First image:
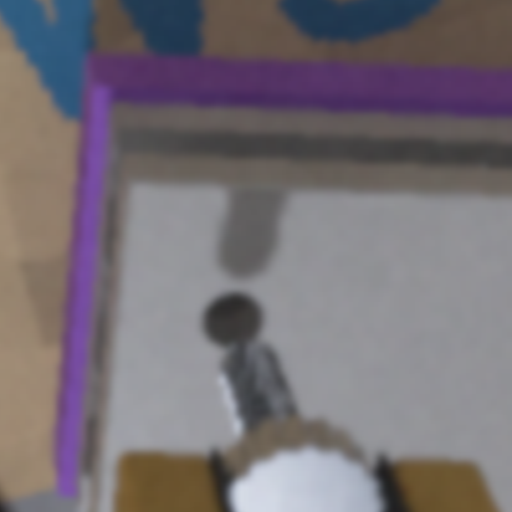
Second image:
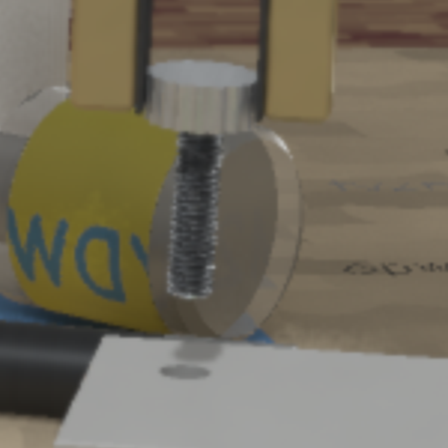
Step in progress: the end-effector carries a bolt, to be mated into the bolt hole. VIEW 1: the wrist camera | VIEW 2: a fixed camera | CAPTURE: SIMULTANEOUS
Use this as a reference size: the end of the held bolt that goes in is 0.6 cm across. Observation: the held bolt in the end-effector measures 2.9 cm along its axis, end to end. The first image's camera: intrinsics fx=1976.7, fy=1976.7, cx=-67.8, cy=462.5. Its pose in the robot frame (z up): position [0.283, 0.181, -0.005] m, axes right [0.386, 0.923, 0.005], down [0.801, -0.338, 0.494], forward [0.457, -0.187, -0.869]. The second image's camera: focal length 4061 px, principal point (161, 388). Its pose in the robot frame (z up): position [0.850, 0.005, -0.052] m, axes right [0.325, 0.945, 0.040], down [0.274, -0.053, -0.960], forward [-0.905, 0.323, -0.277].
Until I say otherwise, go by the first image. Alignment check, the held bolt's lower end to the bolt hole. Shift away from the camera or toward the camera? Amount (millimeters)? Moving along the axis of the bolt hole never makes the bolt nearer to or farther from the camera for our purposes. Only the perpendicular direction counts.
Away, 0.1 mm
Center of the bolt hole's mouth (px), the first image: (233, 320)
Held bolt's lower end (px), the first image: (248, 363)
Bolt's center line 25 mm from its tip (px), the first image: (294, 495)
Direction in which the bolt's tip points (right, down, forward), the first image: [-0.03, -0.52, 0.85]
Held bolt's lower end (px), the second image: (189, 292)
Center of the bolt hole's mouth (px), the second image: (185, 372)
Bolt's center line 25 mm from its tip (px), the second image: (202, 102)
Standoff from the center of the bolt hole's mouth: 10.5 mm
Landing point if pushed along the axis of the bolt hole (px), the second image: (186, 371)
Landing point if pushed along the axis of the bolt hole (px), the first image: (234, 319)
